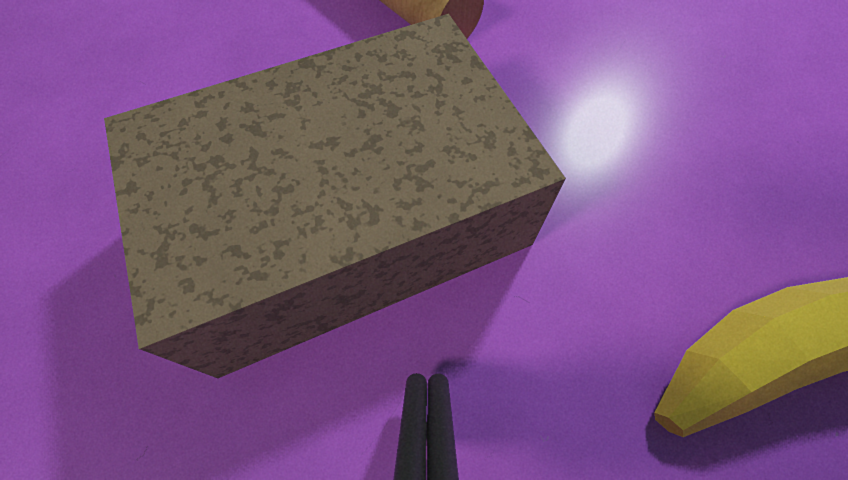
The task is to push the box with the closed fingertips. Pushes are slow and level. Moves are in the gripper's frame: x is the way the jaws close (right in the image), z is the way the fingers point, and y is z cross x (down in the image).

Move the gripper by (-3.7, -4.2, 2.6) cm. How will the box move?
It slides, and turns clockwise by about 15° (seen from above).

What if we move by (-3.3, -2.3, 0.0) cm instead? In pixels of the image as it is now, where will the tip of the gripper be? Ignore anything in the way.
(328, 338)

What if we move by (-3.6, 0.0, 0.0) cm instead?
(320, 403)

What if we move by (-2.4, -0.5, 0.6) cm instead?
(357, 383)
